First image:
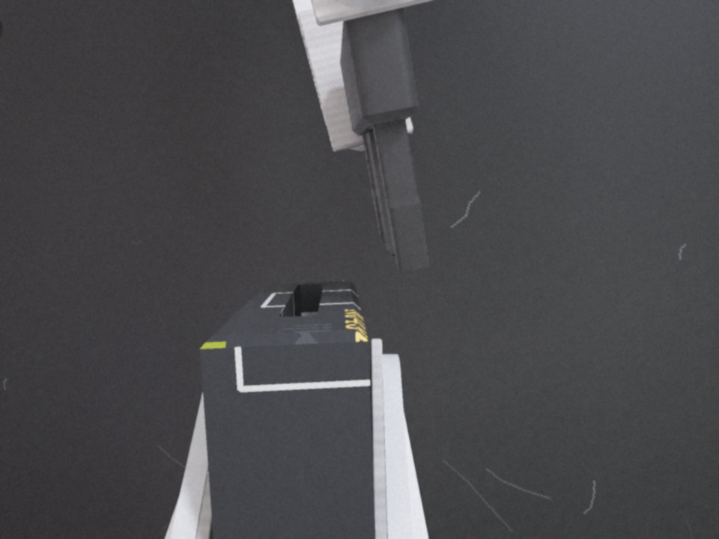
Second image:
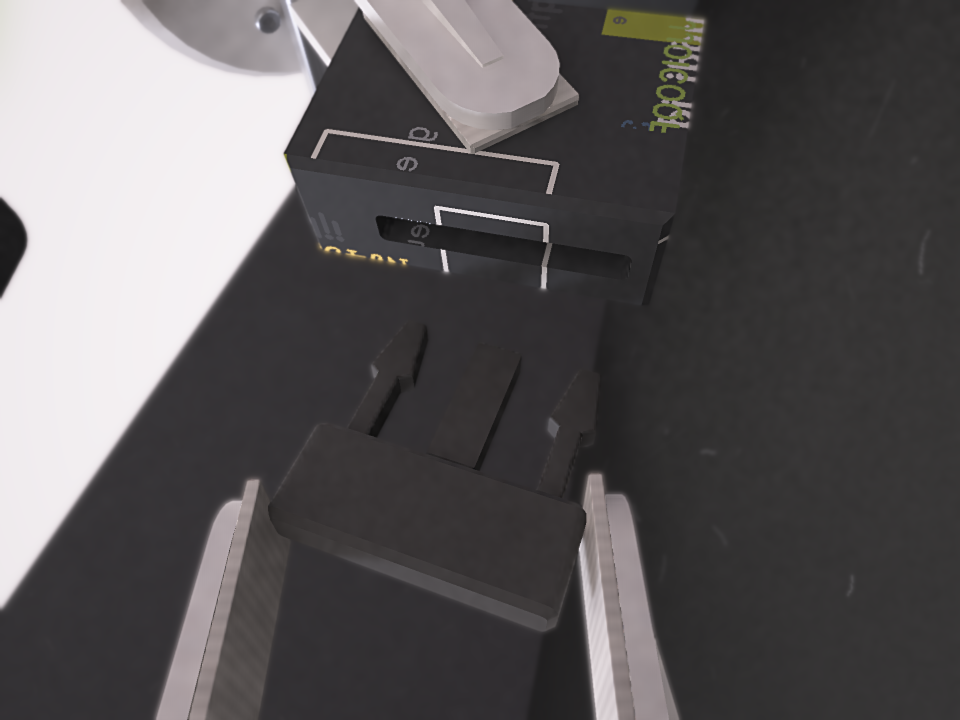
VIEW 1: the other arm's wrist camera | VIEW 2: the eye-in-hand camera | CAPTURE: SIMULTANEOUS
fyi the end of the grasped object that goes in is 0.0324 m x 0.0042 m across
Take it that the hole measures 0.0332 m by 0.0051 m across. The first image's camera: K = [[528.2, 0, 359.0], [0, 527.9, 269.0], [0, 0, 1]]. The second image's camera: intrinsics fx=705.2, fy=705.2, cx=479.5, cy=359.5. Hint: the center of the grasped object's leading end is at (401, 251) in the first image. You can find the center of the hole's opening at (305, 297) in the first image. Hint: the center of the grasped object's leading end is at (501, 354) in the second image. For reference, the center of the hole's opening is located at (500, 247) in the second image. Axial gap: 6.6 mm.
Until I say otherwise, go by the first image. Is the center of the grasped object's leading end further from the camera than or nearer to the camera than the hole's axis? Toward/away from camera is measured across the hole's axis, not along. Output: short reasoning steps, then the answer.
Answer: The first image: leading end at (401, 251), hole at (305, 297)
The second image: leading end at (501, 354), hole at (500, 247)
Let g be the gap along the axis, d the offset away from the first image's camera, and s the offset to the right in the first image
s ≈ 15.9 mm
In the first image it looks 6.6 mm out along the axis: 0.99 g + 0.15 d - 0.01 s = 6.6
In the second image it looks 4.5 mm across the axis (right is positive): 0.98 d + 0.18 s = 4.5
Solving: g = 6.6 mm, d = 1.7 mm
Answer: Further
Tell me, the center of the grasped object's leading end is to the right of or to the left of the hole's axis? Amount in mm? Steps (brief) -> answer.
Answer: Leading end at (401, 251), hole at (305, 297)
Gap along the axis ≈ 6.6 mm
Pushed straight in, it lands at (402, 291)
Its miss has a component of 97.1 px to the right
Scale that way ≈ 6.11 px/mm
Offset = 97.1 / 6.11 = 15.9 mm
Answer: Right, 15.9 mm
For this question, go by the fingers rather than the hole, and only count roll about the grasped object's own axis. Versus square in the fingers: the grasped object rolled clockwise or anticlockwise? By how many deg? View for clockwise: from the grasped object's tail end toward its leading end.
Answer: Clockwise, 1°
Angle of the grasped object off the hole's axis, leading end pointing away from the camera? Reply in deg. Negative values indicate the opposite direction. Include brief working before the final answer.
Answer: If it were straight, the grasped object would be seen about 86° from end-on
It's seen about 79° from end-on
Its tail end leans 86 - 79 = 7° nearer to the camera, so its leading end points further from the camera
Answer: 7
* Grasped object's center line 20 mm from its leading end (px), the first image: (380, 127)
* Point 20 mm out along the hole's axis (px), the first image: (299, 172)
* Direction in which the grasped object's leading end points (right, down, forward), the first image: [0.18, 0.96, 0.21]
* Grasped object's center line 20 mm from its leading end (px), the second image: (449, 471)
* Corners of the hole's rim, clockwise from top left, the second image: (374, 214), (632, 256), (627, 280), (380, 239)
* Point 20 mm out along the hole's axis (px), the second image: (460, 382)
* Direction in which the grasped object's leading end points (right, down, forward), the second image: [0.35, -0.75, 0.57]
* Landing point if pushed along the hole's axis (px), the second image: (511, 316)
